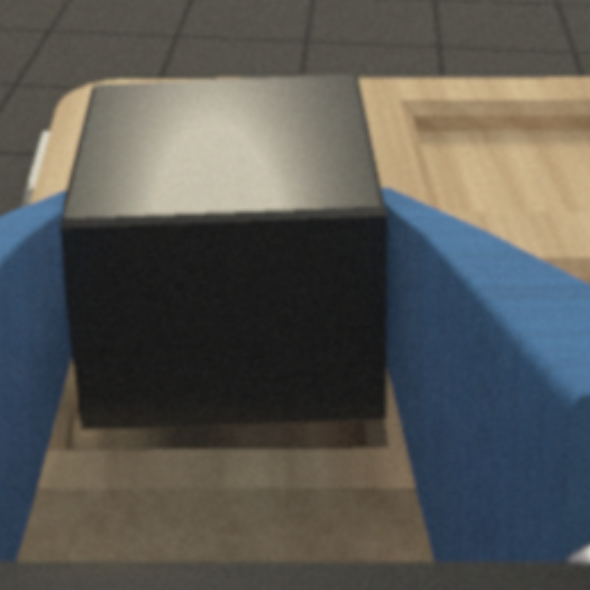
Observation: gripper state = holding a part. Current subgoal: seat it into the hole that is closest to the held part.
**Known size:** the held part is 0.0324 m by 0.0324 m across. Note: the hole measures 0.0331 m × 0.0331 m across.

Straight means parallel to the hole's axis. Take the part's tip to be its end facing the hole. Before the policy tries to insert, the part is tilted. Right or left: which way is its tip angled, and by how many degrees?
Right, 3 degrees
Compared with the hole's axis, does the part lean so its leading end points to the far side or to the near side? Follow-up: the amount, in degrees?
0°
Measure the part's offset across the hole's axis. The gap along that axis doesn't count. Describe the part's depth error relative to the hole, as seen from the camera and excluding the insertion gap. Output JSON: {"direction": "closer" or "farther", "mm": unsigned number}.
{"direction": "closer", "mm": 2.4}
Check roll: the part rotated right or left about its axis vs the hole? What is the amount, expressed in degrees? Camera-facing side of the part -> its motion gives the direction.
0°
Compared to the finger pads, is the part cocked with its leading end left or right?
right
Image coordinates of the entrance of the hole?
[217, 343]
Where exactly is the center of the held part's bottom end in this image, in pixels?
[234, 337]
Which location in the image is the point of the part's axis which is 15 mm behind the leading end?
[228, 227]
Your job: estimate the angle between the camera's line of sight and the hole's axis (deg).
53
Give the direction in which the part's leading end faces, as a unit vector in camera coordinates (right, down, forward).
[0.04, 0.91, 0.41]
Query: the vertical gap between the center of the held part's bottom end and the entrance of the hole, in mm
2.7
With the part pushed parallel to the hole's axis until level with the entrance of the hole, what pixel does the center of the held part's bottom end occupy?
[234, 355]
